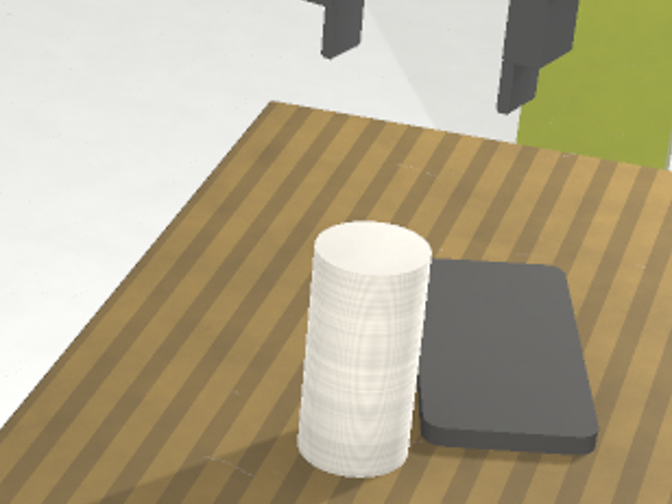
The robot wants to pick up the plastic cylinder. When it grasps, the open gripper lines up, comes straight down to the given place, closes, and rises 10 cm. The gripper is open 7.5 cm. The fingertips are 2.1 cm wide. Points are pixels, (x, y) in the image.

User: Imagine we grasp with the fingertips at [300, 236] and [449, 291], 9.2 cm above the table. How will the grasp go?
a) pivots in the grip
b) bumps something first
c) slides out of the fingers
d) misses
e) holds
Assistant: e
